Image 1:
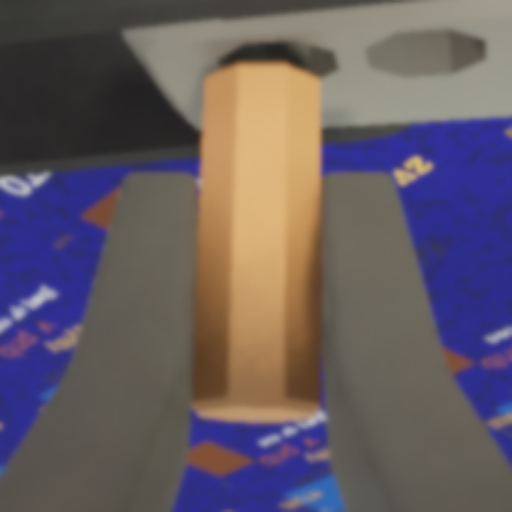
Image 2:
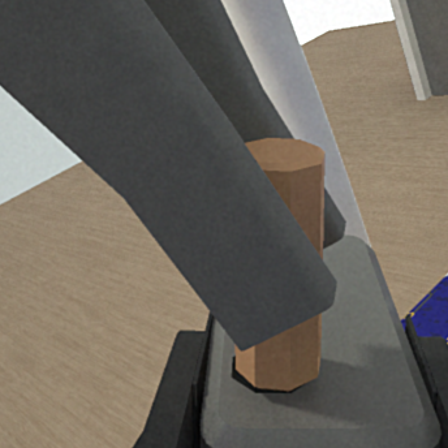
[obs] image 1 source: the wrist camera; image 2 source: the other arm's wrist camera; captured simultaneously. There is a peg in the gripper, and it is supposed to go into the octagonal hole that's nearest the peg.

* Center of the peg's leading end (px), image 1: (262, 81)
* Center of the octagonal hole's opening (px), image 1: (278, 64)
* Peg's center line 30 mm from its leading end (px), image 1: (256, 376)
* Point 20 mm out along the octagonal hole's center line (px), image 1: (280, 254)
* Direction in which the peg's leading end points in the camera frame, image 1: [0.02, -0.90, 0.43]
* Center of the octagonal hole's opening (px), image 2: (272, 367)
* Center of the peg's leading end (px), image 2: (278, 367)
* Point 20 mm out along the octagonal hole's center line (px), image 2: (274, 245)
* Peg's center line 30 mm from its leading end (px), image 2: (278, 174)
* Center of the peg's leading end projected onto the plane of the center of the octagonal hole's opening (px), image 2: (278, 375)
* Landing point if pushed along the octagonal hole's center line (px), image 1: (262, 69)

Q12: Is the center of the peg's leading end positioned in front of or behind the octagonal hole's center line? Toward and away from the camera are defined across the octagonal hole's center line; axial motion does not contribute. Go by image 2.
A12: In front

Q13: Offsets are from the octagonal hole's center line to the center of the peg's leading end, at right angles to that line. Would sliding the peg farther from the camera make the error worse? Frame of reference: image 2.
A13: No
